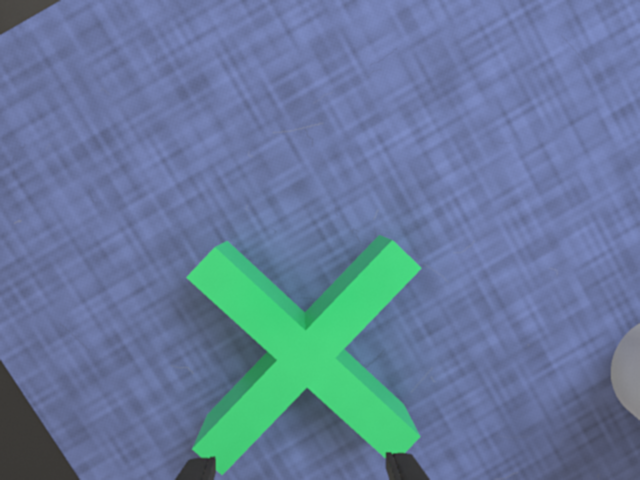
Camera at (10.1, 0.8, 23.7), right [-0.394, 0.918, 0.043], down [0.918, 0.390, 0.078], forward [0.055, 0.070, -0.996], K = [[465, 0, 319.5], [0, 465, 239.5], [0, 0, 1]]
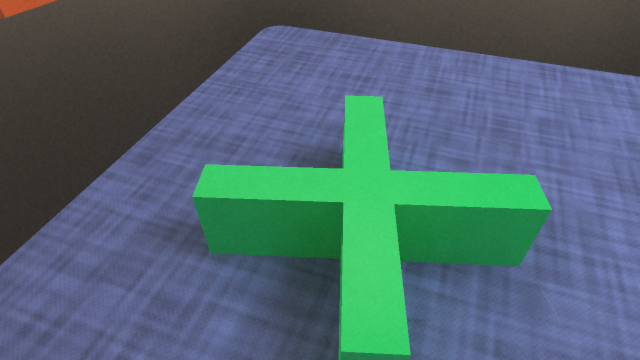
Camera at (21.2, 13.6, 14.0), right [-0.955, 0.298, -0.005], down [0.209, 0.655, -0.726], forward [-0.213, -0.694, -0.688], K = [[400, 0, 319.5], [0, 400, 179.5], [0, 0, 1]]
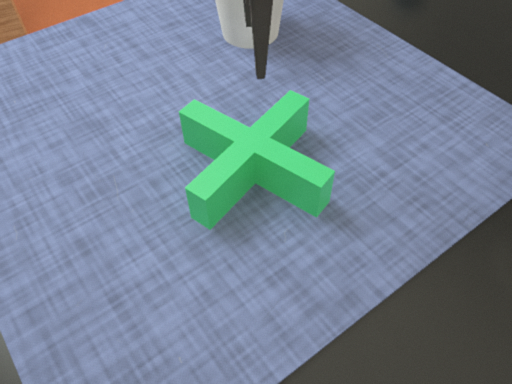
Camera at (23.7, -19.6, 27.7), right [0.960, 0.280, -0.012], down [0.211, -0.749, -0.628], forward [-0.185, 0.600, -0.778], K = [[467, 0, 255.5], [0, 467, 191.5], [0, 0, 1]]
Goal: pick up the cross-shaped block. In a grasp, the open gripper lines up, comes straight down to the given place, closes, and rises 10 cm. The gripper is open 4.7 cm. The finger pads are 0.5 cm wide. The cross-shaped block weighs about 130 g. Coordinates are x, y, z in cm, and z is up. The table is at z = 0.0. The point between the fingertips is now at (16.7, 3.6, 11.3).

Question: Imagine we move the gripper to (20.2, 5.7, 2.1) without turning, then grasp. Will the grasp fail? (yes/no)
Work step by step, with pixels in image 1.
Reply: Open fingertips: (261, 439) and (358, 437)
Their height above the table: 2.1 cm
Way in: a finger hits the cross-shaped block at (375, 447).
Answer: yes

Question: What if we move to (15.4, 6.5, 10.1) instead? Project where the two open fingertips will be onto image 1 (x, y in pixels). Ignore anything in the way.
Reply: (325, 439) and (477, 435)

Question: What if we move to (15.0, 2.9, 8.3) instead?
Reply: (228, 362) and (367, 360)

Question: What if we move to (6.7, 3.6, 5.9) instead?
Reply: (341, 151) and (464, 151)

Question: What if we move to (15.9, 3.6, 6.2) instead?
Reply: (247, 372) and (369, 370)

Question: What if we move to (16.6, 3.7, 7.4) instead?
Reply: (238, 403) and (369, 400)

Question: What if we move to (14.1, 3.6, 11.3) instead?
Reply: (252, 379) and (422, 376)
